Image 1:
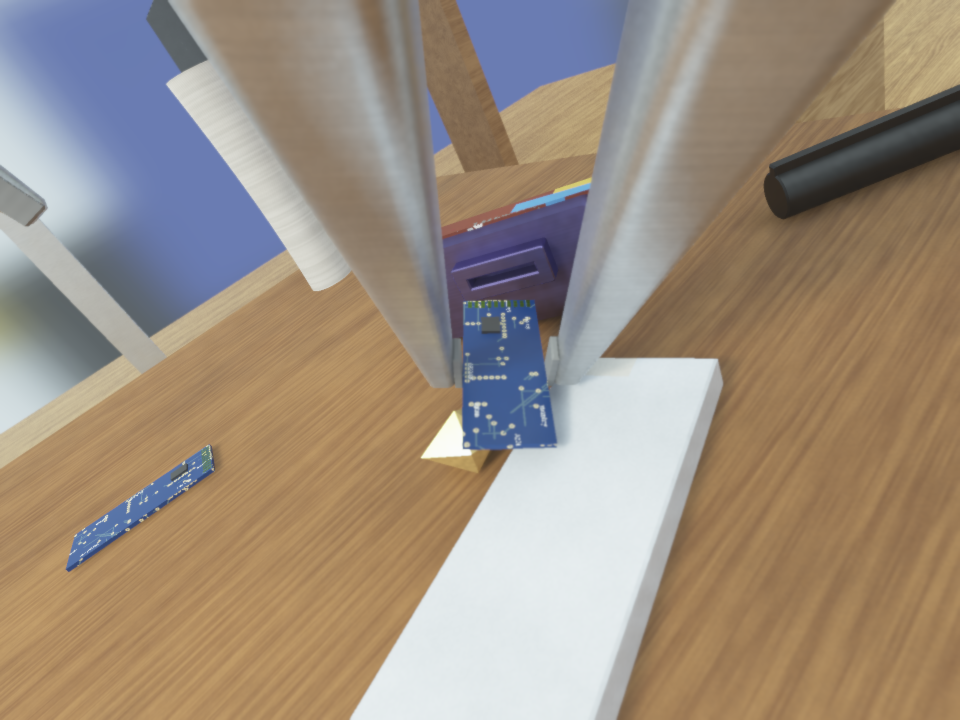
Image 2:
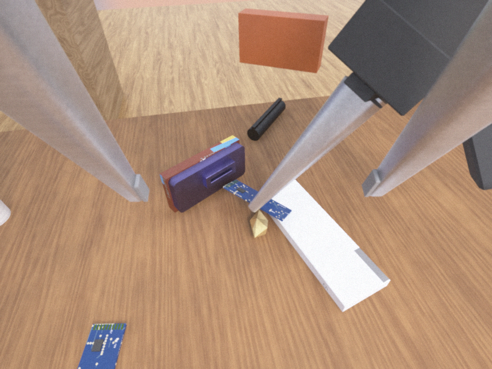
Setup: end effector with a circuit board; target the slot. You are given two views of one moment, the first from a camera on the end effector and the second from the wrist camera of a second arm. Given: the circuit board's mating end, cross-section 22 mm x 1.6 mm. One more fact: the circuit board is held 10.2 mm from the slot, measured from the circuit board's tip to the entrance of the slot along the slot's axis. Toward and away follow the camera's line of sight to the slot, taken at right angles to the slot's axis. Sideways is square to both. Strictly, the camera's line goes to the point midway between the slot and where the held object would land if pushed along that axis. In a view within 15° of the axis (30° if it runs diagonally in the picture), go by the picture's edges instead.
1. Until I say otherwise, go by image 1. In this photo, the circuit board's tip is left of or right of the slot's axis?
Right
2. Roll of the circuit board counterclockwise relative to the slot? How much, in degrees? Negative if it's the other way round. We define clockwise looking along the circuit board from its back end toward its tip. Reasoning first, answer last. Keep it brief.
Across its tip, its midline runs from (463, 302) to (534, 301)
Matched to the slot, that would run from (467, 314) to (531, 289)
So it's rolled about 24° clockwise
=> -24
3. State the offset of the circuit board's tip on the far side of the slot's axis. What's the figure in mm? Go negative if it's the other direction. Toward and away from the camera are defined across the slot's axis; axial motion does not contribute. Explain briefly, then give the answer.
Image 1: tip at (498, 302), slot at (501, 276)
Image 2: tip at (229, 183), slot at (221, 174)
Let g be the gap along the axis, d the offset away from image 1's camera, and s the offset to the right in image 1
s ≈ 2.6 mm
In image 1 it looks 7.6 mm out along the axis: 0.55 g + 0.84 d - 0.01 s = 7.6
In image 2 it looks 10.0 mm out along the axis: 0.8 g + 0.14 d + 0.59 s = 10.0
Solving: g = 10.2 mm, d = 2.4 mm
=> 2.4
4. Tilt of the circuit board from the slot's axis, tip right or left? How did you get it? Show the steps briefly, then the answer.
Tip at (498, 302)
50 mm back along its center line: (507, 421)
If it were straight, that would be at (451, 413)
The difference has a component of 54.7 px right
At about 4.12 px/mm, that's 54.7 / 4.12 = 13.3 mm
Its back end leans asin(13.3 / 50) = 15° that way, so its tip points left
=> Left
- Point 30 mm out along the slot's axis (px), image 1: (477, 330)
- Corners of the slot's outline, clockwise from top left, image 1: (467, 280), (533, 262), (537, 272), (471, 289)
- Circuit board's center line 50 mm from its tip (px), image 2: (278, 211)
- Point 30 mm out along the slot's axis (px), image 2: (244, 192)
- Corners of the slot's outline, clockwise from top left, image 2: (211, 179), (231, 167), (231, 170), (211, 182)
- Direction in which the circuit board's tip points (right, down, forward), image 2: [-0.83, -0.46, 0.31]
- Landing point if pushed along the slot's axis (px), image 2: (222, 177)
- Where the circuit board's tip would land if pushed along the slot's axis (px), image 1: (506, 285)
